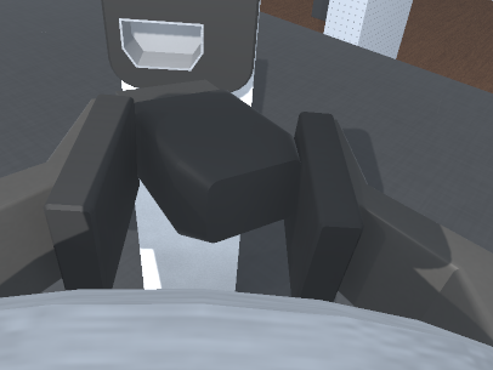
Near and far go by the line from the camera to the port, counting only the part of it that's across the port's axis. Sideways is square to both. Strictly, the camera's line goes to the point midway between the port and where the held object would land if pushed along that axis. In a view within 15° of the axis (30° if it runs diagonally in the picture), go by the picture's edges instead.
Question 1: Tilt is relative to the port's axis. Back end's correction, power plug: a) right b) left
b
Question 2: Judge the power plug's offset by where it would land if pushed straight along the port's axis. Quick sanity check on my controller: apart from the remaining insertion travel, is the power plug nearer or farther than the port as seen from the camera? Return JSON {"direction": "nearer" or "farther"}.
{"direction": "farther"}
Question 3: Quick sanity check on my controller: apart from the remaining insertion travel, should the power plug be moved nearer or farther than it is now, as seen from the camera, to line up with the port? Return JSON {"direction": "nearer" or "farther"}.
{"direction": "nearer"}
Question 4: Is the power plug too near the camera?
No
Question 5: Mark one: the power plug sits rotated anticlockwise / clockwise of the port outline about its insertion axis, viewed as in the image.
clockwise
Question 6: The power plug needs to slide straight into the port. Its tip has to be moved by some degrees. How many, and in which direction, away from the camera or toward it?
17 degrees, toward the camera.
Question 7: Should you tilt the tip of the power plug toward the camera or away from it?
toward
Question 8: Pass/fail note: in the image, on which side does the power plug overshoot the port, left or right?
Right
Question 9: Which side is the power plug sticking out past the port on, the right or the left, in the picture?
right
